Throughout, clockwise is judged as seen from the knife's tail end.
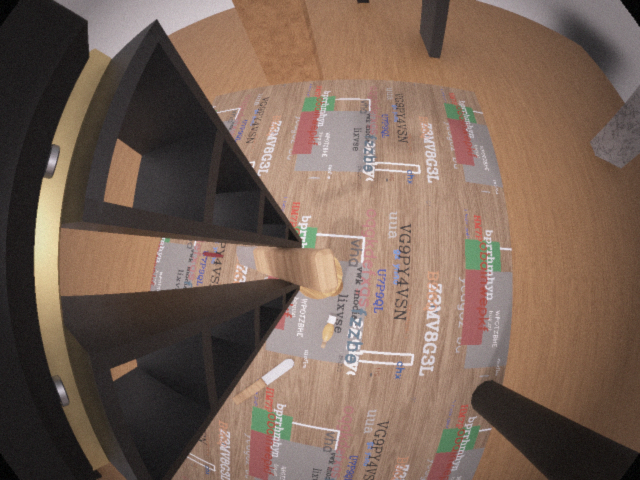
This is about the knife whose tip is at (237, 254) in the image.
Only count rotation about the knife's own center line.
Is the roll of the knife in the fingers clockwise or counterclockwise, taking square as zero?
counterclockwise

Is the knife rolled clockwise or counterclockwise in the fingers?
counterclockwise
